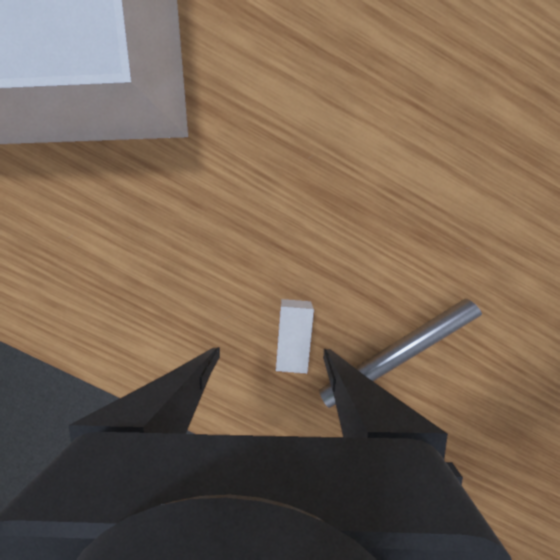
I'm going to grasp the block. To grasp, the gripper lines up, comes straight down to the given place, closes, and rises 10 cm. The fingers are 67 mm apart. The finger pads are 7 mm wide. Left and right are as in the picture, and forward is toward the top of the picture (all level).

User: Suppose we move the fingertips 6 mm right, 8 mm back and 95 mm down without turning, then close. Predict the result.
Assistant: It's held firmly, and lifts cleanly.
